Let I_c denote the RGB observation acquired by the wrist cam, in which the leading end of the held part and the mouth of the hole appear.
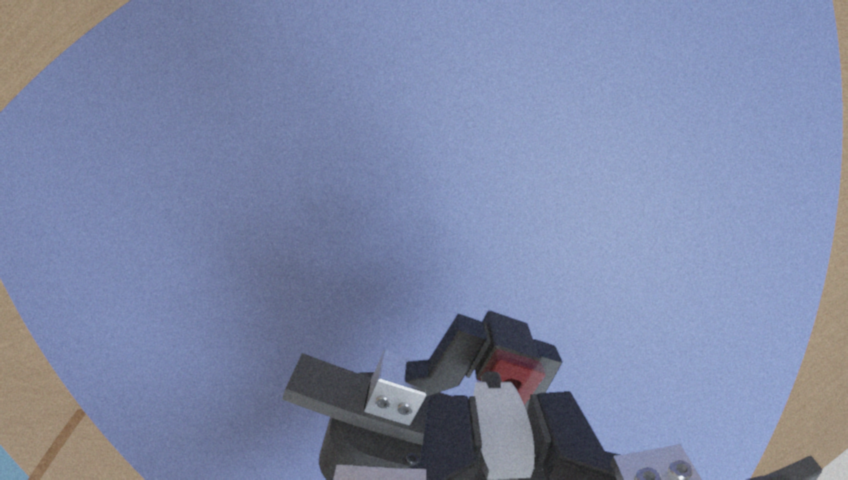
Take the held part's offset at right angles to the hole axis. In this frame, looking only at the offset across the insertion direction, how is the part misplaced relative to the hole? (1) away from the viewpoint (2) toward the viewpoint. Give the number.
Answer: 2
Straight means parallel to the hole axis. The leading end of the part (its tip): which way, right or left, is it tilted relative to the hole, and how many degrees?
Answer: Left, 2°
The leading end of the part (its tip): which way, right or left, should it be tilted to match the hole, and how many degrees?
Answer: Right, 2°
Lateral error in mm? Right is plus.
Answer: -5.8 mm
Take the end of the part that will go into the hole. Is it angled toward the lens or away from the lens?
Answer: Away from the lens
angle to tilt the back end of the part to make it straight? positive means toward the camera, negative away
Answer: -2°
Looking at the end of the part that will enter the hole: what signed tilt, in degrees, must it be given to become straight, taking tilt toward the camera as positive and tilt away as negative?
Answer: 2°
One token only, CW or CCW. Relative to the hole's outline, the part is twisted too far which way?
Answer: CCW
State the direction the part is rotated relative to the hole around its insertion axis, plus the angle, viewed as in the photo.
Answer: counterclockwise, 20°
